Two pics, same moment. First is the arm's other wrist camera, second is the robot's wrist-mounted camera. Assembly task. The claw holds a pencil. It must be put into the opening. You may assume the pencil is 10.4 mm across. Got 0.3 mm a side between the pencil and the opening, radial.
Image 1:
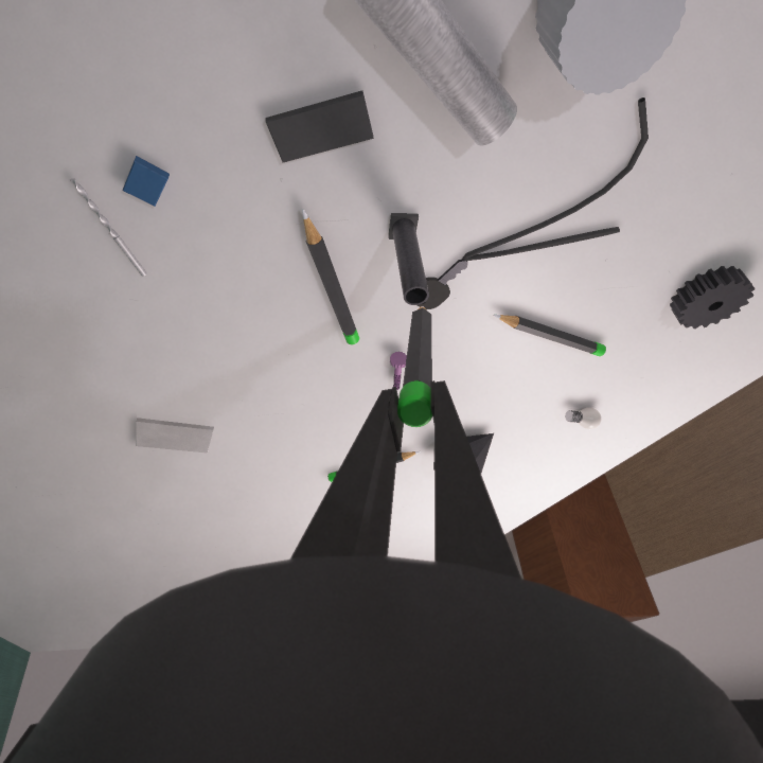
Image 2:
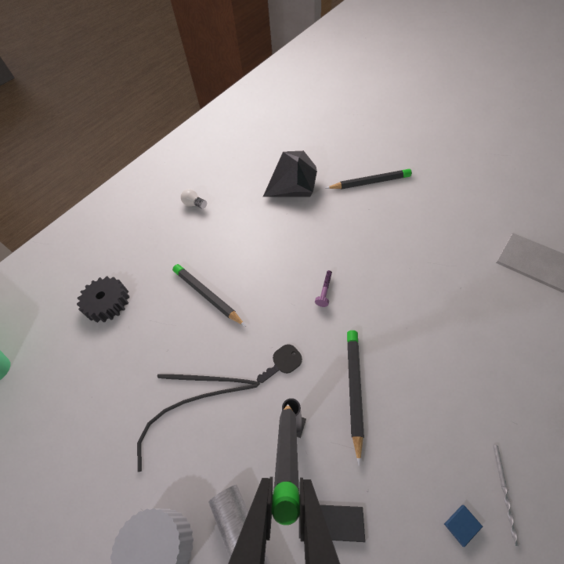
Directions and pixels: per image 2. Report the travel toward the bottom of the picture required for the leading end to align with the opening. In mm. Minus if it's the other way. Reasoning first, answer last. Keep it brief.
Leading end at [287, 405], opening at [291, 407]
Gap along the axis ≈ 9.0 mm
Pushed straight in, it lands at [288, 408]
Its miss has a component of 0.9 px toward the bottom of the picture
Scale that way ≈ 1.45 px/mm
Offset = 0.9 / 1.45 = 0.6 mm
Final answer: -0.6
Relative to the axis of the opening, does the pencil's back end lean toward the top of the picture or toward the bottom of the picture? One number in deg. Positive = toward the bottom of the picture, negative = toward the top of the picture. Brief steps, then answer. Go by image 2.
Leading end at [287, 405]
50 mm back along its center line: [287, 435]
If it were straight, that would be at [282, 382]
The difference has a component of 49.7 px toward the bottom of the picture
At about 1.85 px/mm, that's 49.7 / 1.85 = 26.9 mm
Its back end leans asin(26.9 / 50) = 33° that way, so its leading end points toward the top of the picture
Final answer: 33
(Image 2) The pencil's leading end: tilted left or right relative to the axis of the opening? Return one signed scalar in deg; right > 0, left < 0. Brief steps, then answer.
Leading end at [287, 405]
50 mm back along its center line: [287, 435]
If it were straight, that would be at [282, 382]
The difference has a component of 3.2 px right
At about 1.78 px/mm, that's 3.2 / 1.78 = 1.8 mm
Its back end leans asin(1.8 / 50) = 2° that way, so its leading end points left
Final answer: -2
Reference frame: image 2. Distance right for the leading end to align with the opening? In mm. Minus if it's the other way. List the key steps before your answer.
Leading end at [287, 405], opening at [291, 407]
Gap along the axis ≈ 9.0 mm
Pushed straight in, it lands at [288, 408]
Its miss has a component of 2.6 px left
Scale that way ≈ 1.4 px/mm
Offset = 2.6 / 1.4 = 1.9 mm
Final answer: 1.9
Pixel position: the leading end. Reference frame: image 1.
[422, 307]
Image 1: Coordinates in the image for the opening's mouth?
[416, 296]
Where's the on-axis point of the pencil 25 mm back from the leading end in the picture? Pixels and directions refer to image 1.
[421, 321]
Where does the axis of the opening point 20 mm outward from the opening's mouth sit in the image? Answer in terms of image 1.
[421, 324]
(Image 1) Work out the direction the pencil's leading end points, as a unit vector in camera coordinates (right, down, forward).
[0.10, -0.41, 0.91]
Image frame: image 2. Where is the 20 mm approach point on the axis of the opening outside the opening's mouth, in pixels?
[289, 400]
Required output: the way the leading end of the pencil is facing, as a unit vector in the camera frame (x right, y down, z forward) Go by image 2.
[0.02, 0.02, 1.00]
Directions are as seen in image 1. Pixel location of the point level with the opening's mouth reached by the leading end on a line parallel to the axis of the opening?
[419, 294]
